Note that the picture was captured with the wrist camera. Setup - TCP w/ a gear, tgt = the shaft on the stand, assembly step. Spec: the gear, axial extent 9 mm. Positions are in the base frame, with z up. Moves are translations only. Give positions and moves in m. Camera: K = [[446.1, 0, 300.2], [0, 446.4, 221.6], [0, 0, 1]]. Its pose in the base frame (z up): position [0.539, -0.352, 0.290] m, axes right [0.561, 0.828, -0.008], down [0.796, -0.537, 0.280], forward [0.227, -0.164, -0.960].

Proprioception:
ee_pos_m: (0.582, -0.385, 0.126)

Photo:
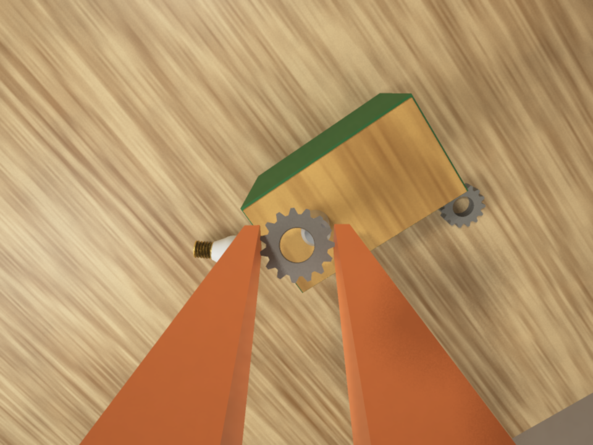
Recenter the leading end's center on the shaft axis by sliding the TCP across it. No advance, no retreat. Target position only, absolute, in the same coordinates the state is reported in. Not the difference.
(0.587, -0.379, 0.126)
